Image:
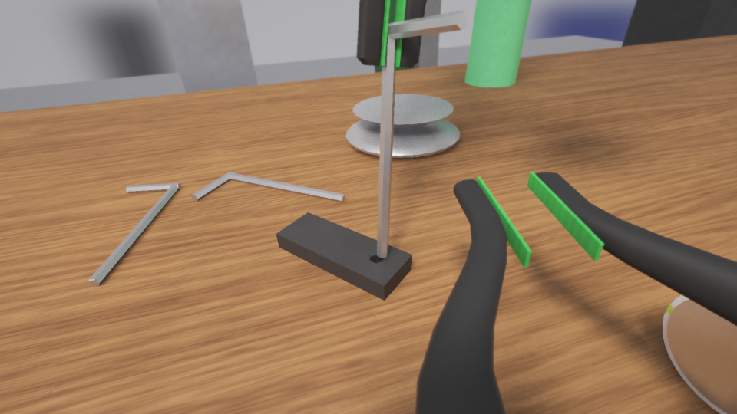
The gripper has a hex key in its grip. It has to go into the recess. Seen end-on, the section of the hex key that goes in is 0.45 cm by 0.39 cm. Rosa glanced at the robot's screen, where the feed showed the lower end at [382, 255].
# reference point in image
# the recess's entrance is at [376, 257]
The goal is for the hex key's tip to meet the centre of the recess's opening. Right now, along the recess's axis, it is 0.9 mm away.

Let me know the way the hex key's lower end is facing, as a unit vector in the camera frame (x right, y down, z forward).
[-0.02, 0.94, 0.33]
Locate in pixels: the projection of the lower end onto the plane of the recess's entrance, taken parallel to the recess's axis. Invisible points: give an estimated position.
[382, 257]
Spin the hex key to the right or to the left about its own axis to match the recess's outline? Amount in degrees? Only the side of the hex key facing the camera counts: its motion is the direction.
Hard to tell from this view: probably between 8° right and 38° right. I'd look again from closer, or from another side.
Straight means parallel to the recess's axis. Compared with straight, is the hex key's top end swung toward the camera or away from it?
The top end is swung away from the camera.
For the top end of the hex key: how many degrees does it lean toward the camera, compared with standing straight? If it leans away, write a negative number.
-14°
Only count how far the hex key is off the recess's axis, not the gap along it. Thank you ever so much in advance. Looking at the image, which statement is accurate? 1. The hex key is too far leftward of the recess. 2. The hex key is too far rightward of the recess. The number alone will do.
2
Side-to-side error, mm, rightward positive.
2.3 mm
